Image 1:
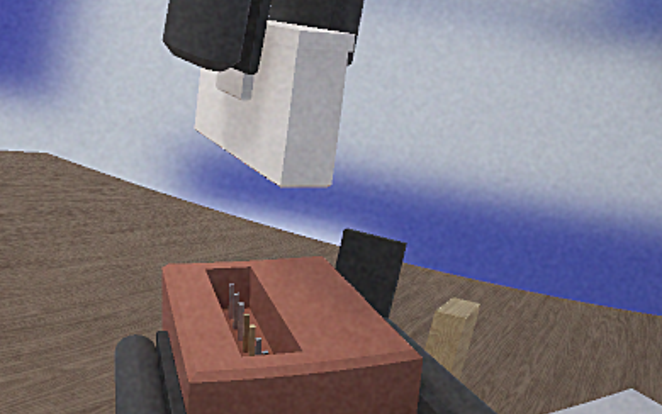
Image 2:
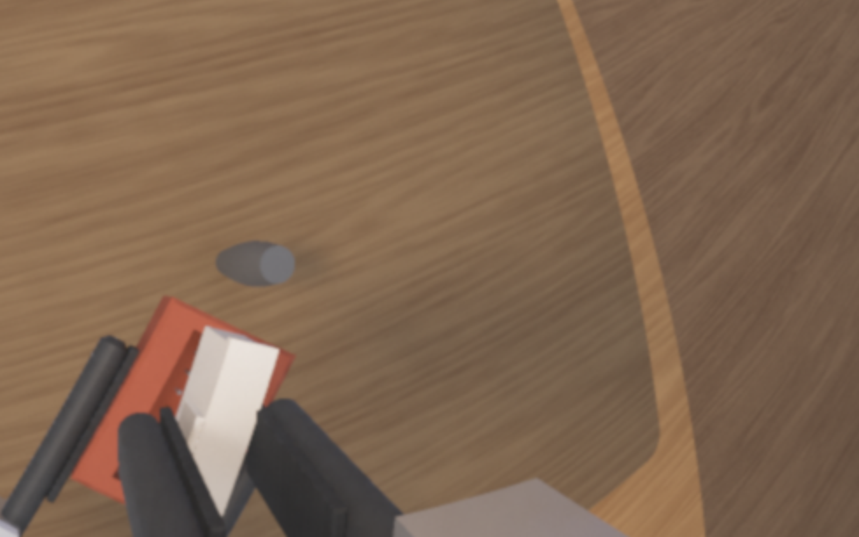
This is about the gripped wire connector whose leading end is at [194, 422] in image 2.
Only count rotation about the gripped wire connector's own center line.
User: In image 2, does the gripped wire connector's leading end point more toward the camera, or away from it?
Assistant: away
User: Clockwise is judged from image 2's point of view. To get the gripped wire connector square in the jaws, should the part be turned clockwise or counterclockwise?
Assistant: counterclockwise
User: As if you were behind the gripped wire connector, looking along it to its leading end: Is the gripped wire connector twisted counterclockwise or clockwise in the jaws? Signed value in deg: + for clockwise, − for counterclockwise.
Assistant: +19
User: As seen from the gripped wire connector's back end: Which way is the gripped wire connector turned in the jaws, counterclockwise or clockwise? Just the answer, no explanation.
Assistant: clockwise
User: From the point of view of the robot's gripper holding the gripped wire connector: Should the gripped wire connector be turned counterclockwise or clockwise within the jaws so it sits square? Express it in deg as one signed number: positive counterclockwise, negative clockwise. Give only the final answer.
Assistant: +19
